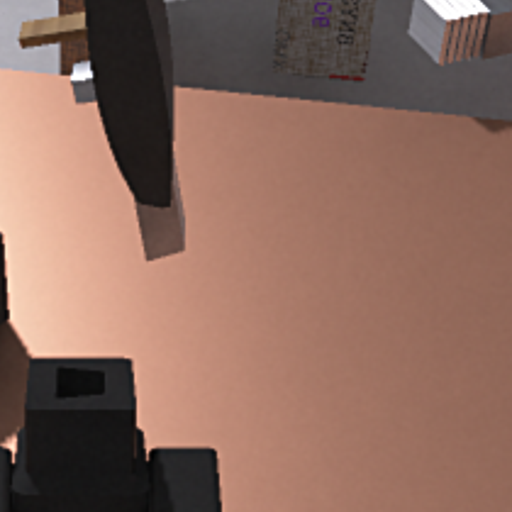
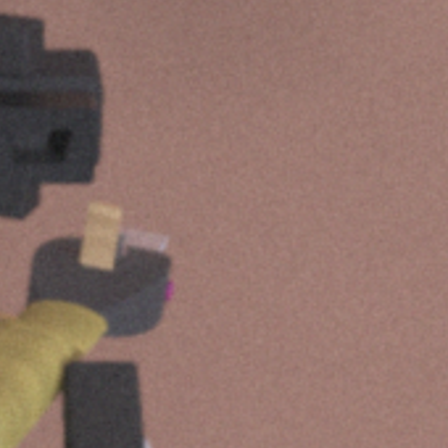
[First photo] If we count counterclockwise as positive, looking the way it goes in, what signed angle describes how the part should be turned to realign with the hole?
5°
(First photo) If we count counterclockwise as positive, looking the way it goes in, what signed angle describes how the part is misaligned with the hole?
-5°
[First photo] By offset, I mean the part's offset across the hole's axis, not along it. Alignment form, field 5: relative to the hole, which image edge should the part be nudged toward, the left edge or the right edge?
Left edge
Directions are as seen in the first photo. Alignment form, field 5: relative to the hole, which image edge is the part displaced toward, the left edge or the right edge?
Right edge
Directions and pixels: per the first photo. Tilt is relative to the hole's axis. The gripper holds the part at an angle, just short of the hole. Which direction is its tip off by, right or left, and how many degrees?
Right, 11 degrees
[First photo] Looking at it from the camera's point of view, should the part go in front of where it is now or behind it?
front
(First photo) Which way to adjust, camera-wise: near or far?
Near.
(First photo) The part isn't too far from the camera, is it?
Yes, it is.
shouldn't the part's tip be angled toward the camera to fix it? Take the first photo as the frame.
yes
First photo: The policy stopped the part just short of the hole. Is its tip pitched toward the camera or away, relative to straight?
Its tip is pitched away from the camera.
